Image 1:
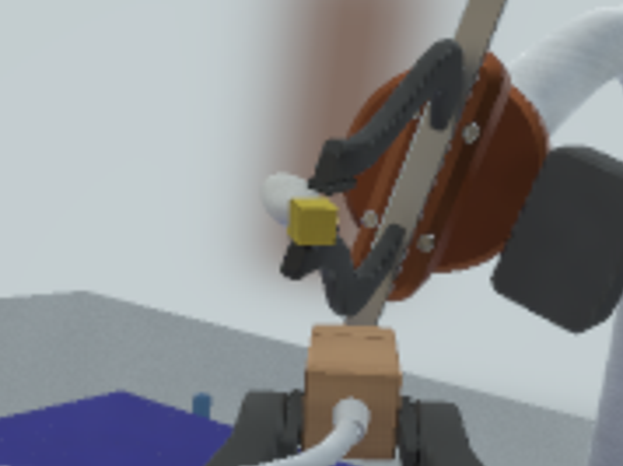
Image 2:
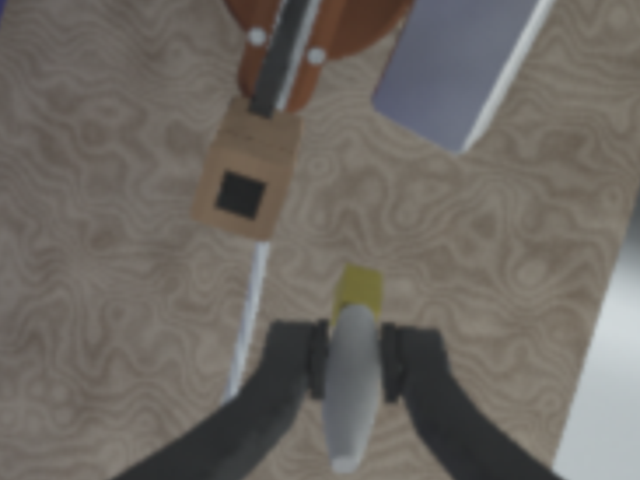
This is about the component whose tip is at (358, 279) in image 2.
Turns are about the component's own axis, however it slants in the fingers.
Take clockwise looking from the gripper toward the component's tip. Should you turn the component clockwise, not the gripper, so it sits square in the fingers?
No

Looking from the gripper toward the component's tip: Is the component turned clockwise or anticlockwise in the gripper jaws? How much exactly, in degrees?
Clockwise, 15°
